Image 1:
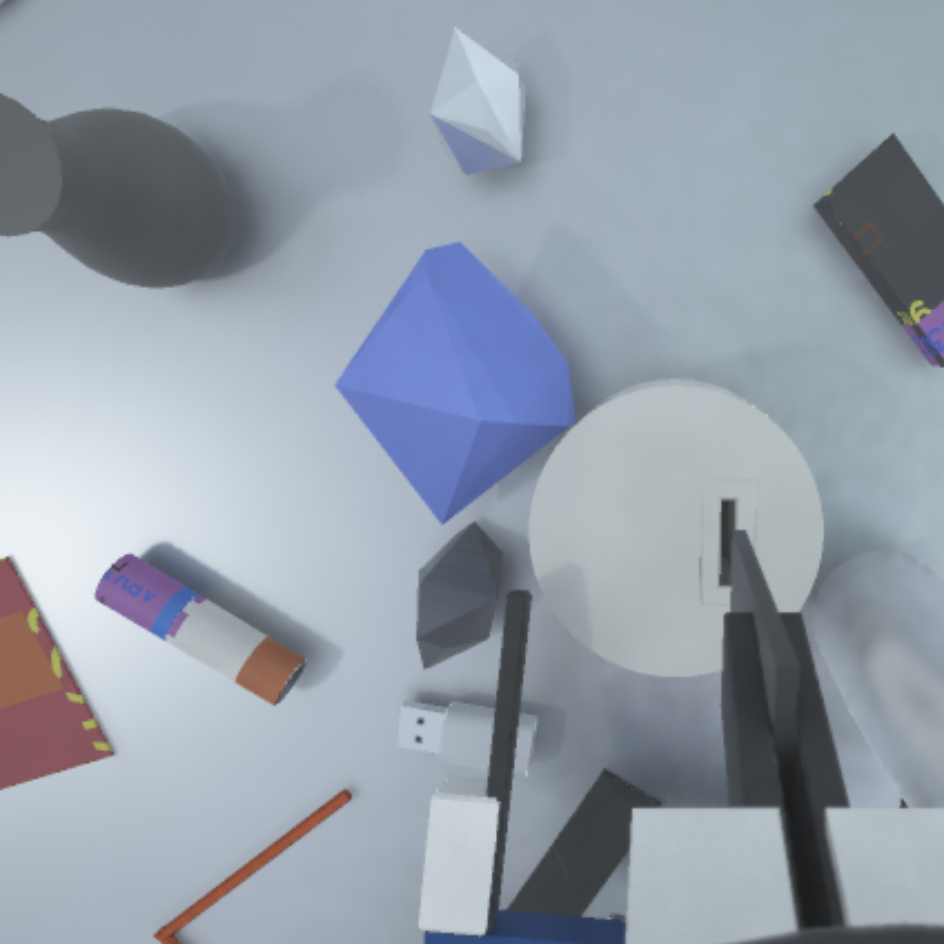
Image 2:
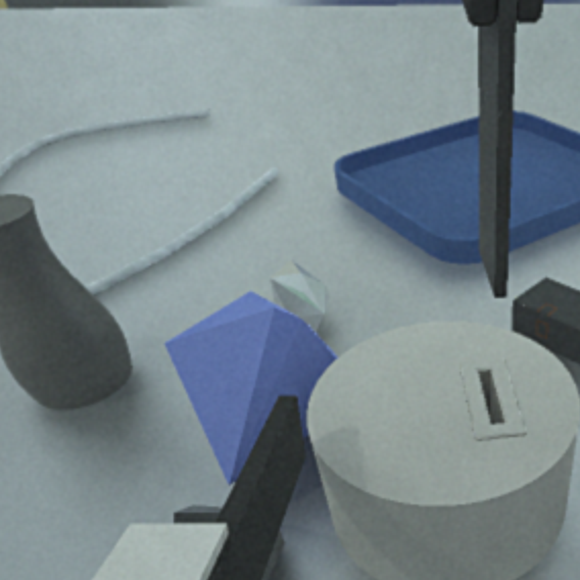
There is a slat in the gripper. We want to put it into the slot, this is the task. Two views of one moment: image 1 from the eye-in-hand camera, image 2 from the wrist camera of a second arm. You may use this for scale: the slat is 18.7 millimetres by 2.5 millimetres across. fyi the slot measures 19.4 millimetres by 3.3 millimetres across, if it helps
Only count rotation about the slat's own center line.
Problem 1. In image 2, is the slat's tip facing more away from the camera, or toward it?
away
